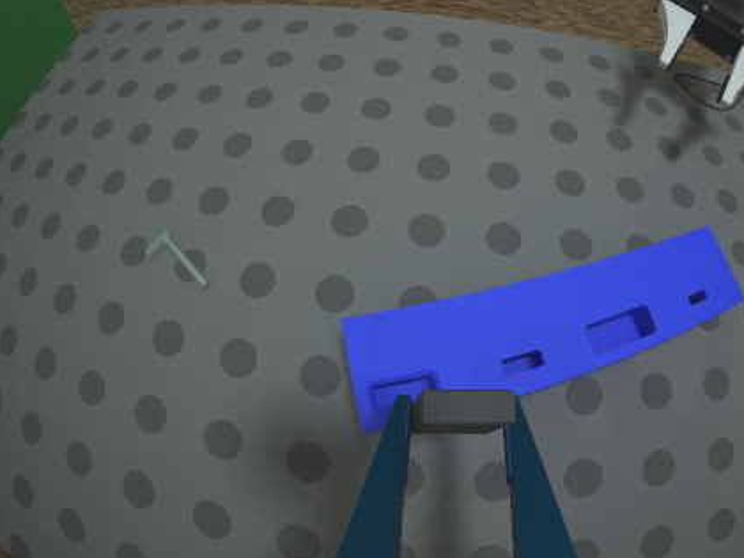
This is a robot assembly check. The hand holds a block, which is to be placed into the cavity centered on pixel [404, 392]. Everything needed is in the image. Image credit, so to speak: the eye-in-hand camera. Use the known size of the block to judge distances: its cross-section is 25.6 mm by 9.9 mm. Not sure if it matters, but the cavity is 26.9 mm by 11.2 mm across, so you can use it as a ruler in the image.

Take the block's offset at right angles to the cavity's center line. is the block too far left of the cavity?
no
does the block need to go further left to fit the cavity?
yes
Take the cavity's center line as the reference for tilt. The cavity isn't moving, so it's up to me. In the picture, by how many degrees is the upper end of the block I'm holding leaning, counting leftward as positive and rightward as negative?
-5°
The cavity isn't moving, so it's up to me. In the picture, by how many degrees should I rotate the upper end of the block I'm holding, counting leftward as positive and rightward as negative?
5°
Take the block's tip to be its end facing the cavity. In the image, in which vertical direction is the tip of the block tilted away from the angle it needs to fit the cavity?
Down
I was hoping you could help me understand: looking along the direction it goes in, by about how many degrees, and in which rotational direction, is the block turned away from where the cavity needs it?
15° clockwise
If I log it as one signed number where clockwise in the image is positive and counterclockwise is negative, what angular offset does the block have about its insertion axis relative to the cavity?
15°
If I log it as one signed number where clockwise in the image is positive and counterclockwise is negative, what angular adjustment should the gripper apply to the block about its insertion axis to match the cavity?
-15°
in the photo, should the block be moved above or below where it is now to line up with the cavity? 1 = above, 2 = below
1
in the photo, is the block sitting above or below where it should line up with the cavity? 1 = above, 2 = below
2
